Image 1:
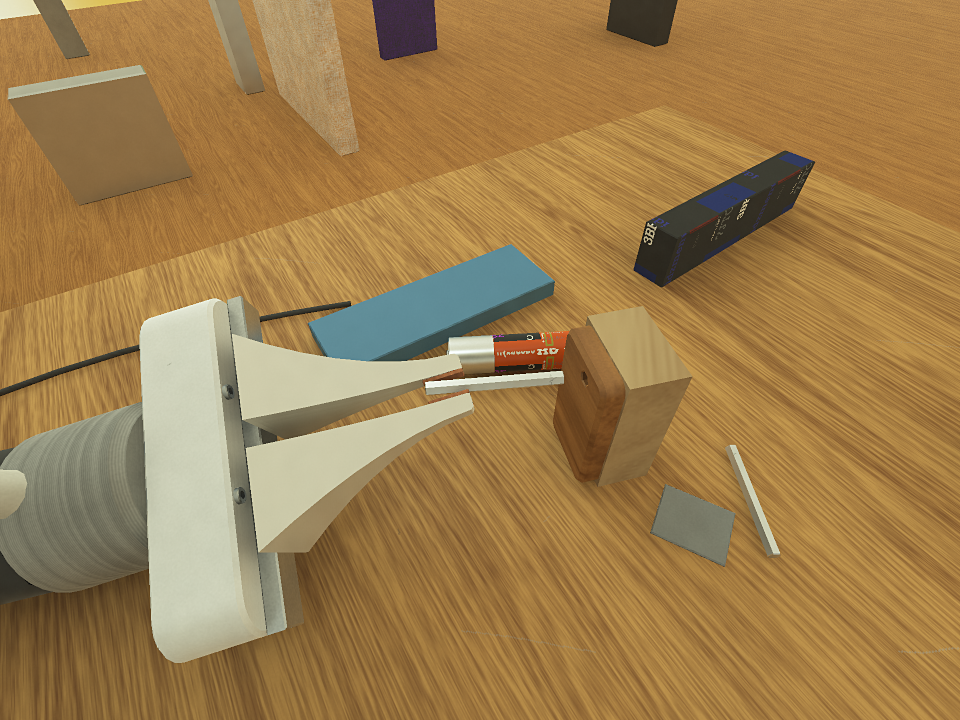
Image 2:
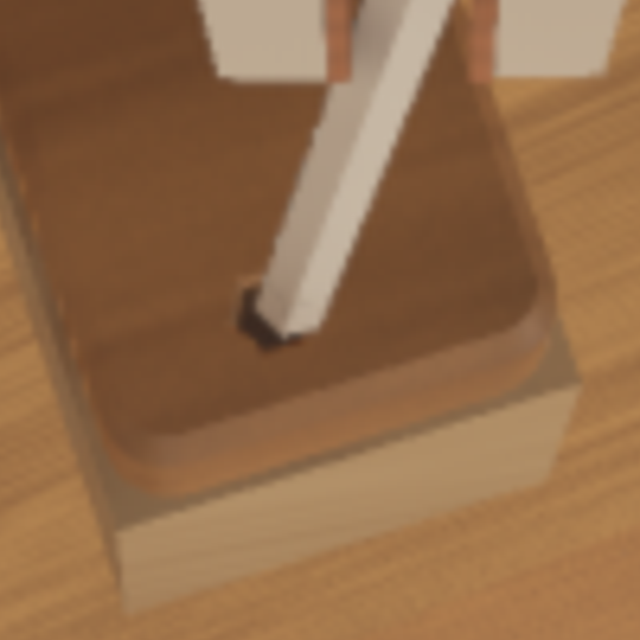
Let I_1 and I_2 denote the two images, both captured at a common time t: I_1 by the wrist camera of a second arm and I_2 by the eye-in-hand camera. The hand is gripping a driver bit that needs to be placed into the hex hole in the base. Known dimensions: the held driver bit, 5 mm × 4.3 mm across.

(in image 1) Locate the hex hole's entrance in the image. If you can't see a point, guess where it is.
(584, 378)

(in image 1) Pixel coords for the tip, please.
(563, 377)

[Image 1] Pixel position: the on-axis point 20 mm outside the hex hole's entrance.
(529, 389)

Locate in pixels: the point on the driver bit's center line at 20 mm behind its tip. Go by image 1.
(504, 382)

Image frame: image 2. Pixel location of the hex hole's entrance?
(272, 311)

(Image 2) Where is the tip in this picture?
(290, 302)

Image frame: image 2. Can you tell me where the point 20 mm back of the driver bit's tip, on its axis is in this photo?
(344, 159)

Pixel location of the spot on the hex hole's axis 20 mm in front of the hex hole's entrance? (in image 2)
(279, 187)

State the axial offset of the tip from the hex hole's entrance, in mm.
8.1

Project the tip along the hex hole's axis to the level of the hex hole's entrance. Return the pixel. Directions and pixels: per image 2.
(287, 347)

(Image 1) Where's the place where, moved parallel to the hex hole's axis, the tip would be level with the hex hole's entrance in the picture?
(585, 373)

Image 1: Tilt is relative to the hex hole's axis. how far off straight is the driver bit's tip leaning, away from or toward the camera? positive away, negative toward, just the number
-5°

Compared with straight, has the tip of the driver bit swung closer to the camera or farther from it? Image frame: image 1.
closer

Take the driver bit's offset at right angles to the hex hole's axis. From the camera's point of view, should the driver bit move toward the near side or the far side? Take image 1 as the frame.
Toward the far side.

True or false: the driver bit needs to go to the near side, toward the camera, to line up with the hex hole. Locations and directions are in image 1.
False

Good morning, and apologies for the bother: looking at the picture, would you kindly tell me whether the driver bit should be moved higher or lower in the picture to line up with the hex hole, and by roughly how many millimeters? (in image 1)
Lower, by 1.8 mm

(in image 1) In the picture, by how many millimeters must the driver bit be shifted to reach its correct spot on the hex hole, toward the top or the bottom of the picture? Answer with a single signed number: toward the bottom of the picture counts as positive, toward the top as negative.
+1.8 mm

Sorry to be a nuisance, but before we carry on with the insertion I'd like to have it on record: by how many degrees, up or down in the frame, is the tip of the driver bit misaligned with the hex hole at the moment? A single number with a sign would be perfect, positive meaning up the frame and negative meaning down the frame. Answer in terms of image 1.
-7°
